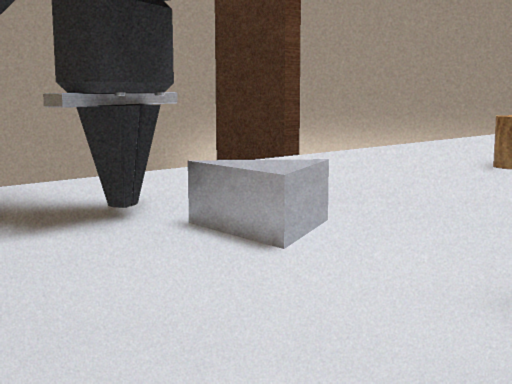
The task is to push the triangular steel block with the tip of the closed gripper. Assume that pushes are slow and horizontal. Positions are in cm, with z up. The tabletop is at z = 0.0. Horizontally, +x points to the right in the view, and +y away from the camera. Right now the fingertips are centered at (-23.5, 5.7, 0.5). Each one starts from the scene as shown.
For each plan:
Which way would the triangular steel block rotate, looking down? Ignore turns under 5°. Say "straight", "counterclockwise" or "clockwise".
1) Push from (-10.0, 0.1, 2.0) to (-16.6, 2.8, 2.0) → straight
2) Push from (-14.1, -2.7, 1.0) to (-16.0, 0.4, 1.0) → clockwise
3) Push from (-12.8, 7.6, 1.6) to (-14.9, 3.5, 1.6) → clockwise
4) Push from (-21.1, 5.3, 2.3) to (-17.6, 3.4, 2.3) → counterclockwise
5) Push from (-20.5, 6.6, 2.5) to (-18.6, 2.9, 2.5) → counterclockwise
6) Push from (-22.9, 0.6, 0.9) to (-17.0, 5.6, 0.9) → clockwise
